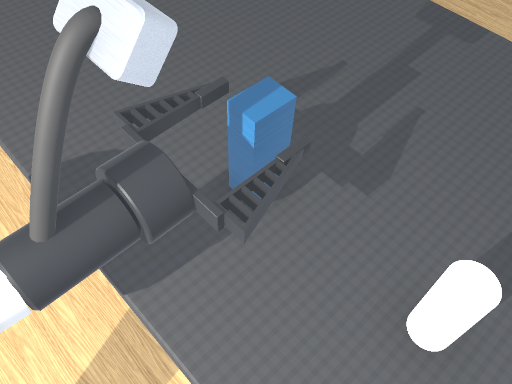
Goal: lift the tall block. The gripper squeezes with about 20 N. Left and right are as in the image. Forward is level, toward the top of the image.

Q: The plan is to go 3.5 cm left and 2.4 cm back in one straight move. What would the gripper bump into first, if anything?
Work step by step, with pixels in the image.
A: Path of the gripper's tip: (264, 112) to (219, 133)
Height above the table: 9.0 cm to 9.0 cm
Nothing is in the way.
Answer: Nothing
